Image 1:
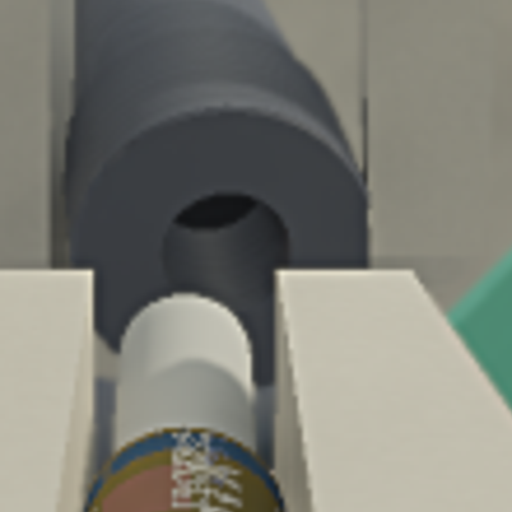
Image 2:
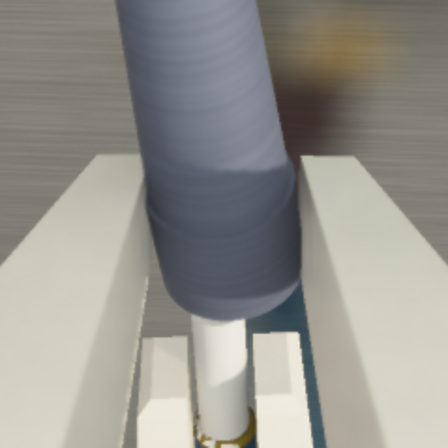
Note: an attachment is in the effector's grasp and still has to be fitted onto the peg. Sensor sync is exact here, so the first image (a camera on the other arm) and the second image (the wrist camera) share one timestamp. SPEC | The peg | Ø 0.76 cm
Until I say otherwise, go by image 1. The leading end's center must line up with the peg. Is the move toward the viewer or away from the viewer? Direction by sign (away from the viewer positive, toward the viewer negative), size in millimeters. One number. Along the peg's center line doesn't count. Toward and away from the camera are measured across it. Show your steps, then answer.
Image 1: leading end at [226, 253], peg at [184, 358]
Image 2: leading end at [233, 263], peg at [217, 306]
Let g be the gap along the axis, d the offset away from image 1's camera, and s the offset to the right in image 1
s ≈ 2.7 mm
In image 1 it looks 6.4 mm out along the axis: 0.33 g - 0.94 d + 0.03 s = 6.4
In image 2 it looks 5.4 mm out along the axis: 0.71 g + 0.7 d - 0.04 s = 5.4
Solving: g = 10.7 mm, d = -3.0 mm
Final answer: 3.0
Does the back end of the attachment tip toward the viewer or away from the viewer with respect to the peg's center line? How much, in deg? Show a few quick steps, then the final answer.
Leading end at [226, 253]
30 mm back along its center line: [185, 89]
If it were straight, that would be at [220, 135]
The difference has a component of 47.8 px toward the viewer
At about 13.27 px/mm, that's 47.8 / 13.27 = 3.6 mm
Its back end leans asin(3.6 / 30) = 7° that way, so its leading end points away from the viewer
Final answer: 7 deg toward
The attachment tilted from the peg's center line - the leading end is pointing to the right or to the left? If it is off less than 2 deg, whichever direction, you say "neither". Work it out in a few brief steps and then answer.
Leading end at [226, 253]
30 mm back along its center line: [185, 89]
If it were straight, that would be at [220, 135]
The difference has a component of 33.6 px to the left
At about 13.59 px/mm, that's 33.6 / 13.59 = 2.5 mm
Its back end leans asin(2.5 / 30) = 5° that way, so its leading end points to the right
Final answer: Right
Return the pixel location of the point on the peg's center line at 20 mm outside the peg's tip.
[184, 257]
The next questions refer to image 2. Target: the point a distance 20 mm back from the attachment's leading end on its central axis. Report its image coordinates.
[213, 155]
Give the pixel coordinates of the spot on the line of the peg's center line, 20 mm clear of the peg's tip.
[210, 195]
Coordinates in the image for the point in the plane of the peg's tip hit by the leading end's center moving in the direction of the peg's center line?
[236, 321]
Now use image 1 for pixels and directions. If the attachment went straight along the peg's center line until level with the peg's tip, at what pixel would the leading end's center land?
[229, 307]
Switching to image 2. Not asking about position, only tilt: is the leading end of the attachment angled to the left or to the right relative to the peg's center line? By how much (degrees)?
5 deg right
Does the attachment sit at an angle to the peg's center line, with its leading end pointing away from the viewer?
Yes
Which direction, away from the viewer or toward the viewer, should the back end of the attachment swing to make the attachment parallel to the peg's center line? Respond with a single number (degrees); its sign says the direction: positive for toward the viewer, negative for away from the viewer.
-7
